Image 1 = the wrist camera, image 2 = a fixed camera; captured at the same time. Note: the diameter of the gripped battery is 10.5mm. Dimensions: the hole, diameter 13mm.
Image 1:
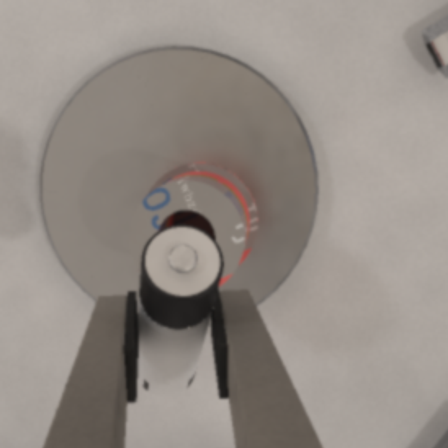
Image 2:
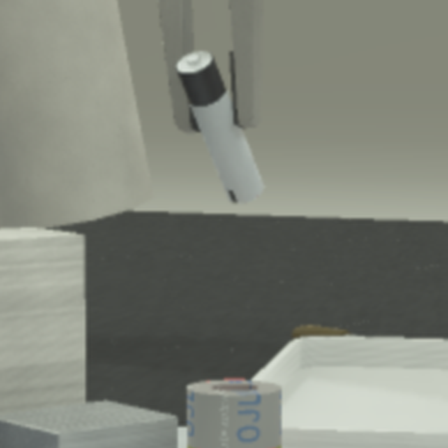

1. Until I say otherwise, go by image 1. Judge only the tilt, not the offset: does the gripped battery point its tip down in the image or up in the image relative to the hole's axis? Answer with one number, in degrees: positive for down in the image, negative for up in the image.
34

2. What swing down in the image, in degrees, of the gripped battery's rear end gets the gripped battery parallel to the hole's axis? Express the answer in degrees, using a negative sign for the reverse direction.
34

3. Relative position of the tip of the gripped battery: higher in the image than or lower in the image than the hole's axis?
lower

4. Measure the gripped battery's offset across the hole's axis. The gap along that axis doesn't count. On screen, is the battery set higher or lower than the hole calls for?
lower

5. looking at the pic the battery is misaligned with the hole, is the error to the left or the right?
to the right

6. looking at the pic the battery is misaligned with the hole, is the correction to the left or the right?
to the left
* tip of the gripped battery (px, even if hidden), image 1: (165, 367)
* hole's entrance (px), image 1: (186, 239)
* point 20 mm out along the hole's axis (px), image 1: (176, 252)
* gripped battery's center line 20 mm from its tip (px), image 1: (171, 327)
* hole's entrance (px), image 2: (234, 387)
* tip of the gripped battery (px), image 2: (246, 192)
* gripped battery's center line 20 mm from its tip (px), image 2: (223, 134)
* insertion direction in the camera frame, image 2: [-0.03, 0.99, 0.15]
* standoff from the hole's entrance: 52.1 mm
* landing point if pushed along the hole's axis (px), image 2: (245, 378)
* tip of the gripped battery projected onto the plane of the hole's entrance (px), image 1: (193, 306)
